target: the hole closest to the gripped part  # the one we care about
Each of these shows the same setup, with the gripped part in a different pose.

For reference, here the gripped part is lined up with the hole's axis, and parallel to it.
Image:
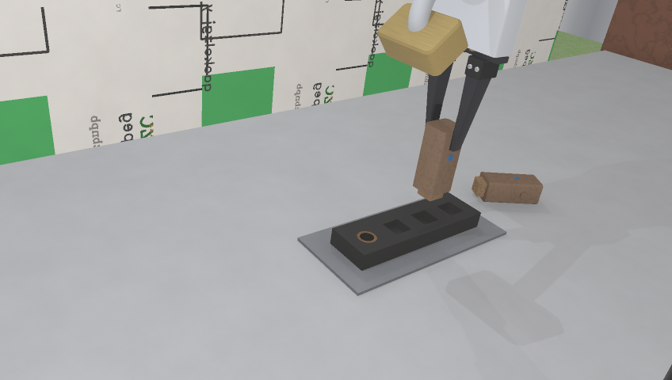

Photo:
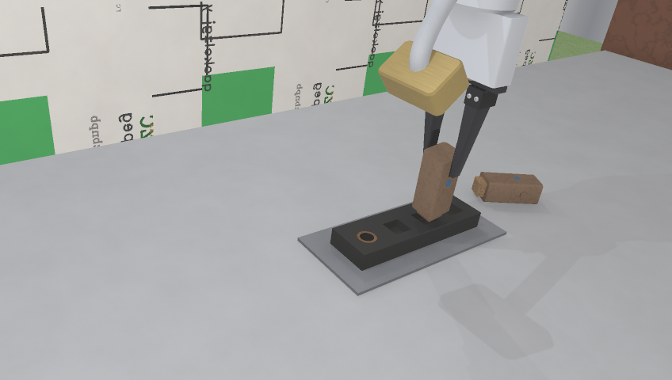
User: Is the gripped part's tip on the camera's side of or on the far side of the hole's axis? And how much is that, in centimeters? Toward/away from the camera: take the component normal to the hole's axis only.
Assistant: Camera's side, 0.04 cm

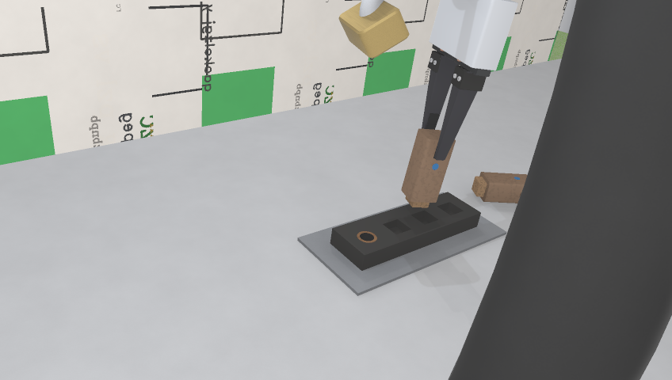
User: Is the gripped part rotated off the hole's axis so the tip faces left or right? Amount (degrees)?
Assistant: Left, 4°
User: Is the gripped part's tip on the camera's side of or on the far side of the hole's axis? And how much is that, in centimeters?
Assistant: Far side, 0.35 cm

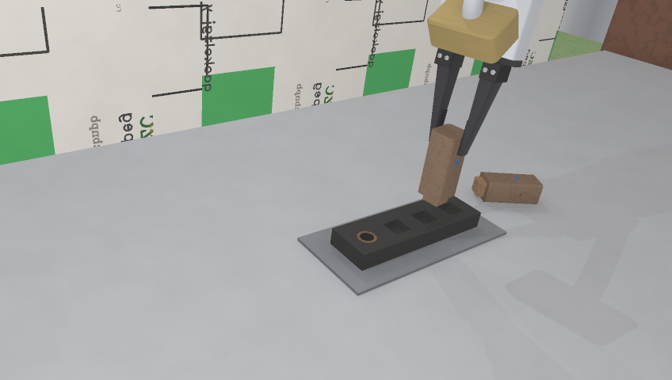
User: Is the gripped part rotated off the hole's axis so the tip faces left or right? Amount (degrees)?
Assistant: 0°

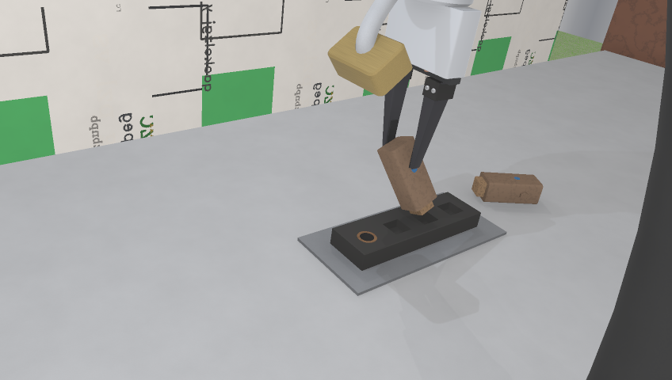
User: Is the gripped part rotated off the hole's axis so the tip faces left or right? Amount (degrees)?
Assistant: Right, 31°
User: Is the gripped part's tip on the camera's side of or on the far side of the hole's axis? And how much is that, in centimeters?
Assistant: Camera's side, 0.26 cm

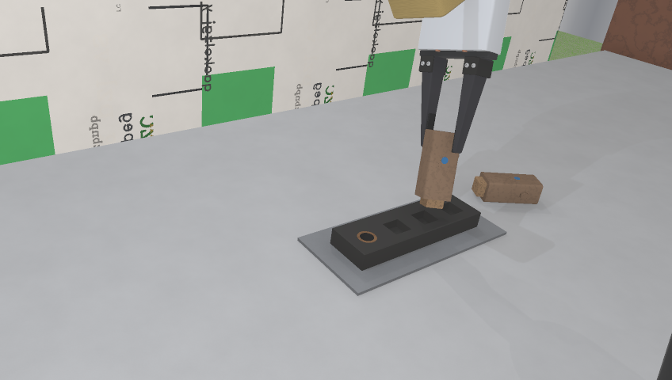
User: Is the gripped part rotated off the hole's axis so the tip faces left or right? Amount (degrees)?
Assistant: Right, 4°

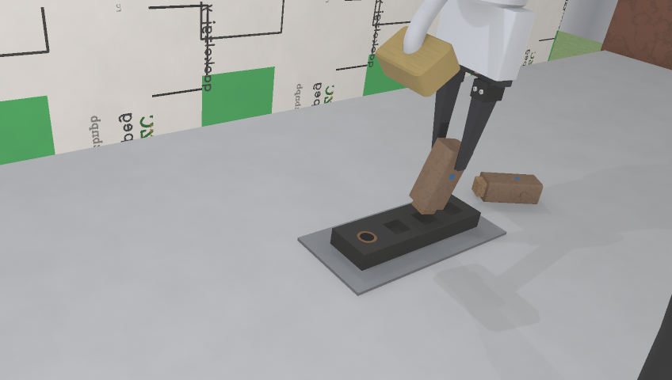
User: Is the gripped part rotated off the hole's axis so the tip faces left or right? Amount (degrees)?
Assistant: Left, 13°
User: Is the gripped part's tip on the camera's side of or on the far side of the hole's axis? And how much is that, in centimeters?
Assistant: Far side, 0.13 cm

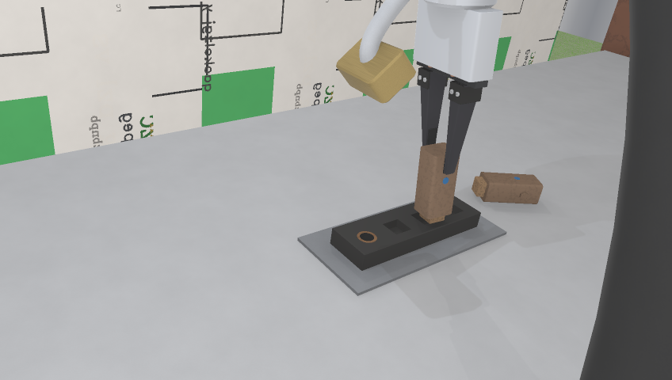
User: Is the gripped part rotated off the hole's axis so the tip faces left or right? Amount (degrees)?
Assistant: Right, 6°
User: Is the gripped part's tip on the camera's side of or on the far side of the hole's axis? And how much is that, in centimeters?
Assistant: Camera's side, 0.15 cm
